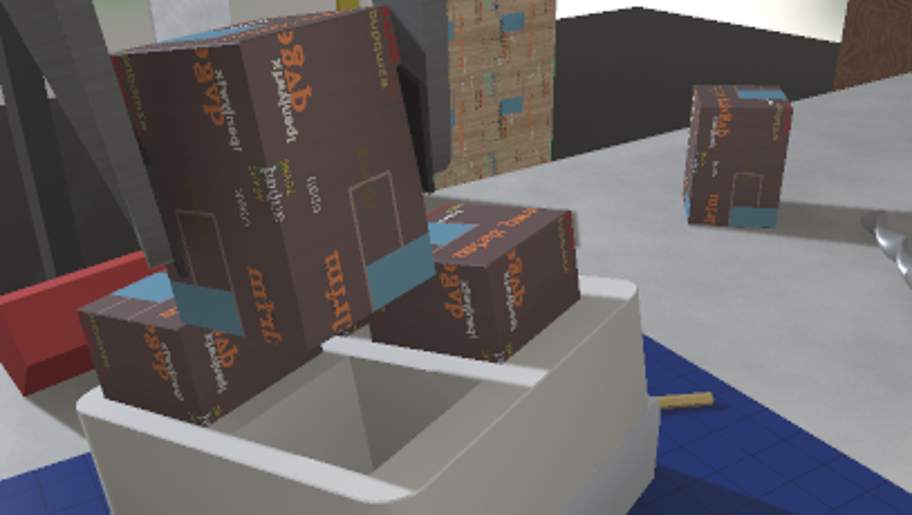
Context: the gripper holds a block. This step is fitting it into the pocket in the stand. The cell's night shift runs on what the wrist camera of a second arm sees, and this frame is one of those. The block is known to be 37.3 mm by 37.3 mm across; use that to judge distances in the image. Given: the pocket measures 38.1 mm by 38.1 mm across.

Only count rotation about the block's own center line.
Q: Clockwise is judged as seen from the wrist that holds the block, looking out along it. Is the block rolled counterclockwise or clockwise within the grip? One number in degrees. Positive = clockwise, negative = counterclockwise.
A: -28
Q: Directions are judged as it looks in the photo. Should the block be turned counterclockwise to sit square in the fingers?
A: no
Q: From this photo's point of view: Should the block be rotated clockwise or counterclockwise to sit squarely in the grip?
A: clockwise
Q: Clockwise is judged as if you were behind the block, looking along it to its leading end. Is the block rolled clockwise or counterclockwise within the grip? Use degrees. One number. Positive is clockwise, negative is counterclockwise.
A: -28
